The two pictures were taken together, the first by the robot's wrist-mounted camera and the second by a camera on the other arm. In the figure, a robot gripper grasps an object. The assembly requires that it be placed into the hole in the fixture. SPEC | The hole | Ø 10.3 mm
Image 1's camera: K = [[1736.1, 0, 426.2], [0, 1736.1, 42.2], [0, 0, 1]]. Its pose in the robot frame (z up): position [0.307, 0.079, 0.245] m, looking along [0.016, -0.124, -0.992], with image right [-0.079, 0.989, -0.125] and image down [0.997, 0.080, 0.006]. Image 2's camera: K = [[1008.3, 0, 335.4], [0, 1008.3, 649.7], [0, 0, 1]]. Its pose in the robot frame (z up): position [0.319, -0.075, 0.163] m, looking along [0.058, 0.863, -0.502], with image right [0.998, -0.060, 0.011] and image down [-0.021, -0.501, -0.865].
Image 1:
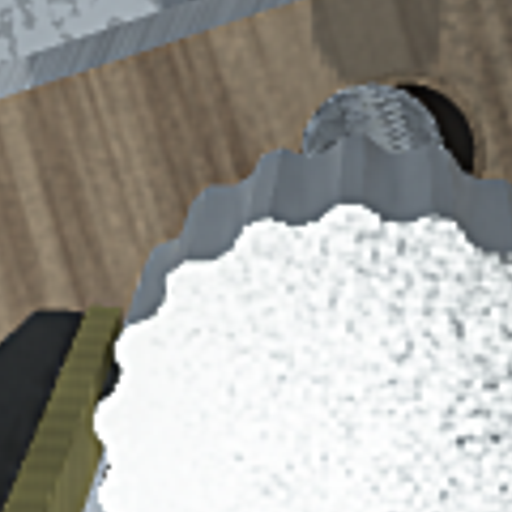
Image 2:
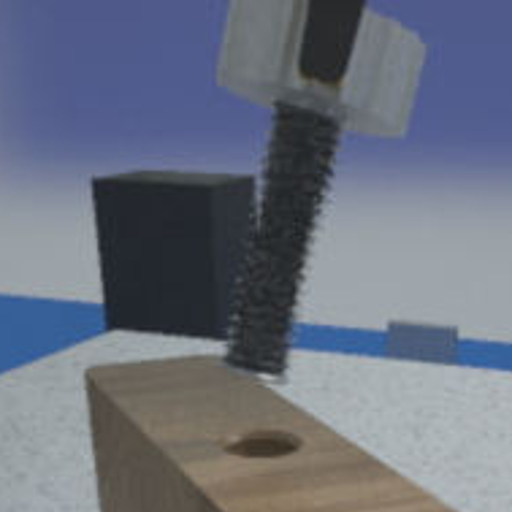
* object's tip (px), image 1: (372, 149)
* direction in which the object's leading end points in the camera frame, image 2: [-0.25, 0.91, 0.33]
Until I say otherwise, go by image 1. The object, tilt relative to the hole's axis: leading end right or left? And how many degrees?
left, 7.8°
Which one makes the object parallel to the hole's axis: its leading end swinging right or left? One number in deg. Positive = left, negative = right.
-7.8
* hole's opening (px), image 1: (405, 152)
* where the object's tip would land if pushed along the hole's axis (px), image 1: (392, 140)
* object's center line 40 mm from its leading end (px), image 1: (359, 427)
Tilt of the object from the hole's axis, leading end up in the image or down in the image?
up
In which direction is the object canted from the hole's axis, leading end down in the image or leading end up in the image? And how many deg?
up, 15.0°
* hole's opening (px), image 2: (260, 443)
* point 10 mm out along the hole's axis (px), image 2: (258, 371)
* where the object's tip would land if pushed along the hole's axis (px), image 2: (254, 445)
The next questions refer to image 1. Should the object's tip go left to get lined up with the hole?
no
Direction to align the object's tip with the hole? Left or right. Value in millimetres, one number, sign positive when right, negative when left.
0.9
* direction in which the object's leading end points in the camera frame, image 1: [-0.01, -0.27, 0.96]
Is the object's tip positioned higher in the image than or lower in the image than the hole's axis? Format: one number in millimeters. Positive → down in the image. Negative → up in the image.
-0.9
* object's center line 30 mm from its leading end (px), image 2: (305, 133)
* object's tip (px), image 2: (252, 375)
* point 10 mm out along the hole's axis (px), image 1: (385, 162)
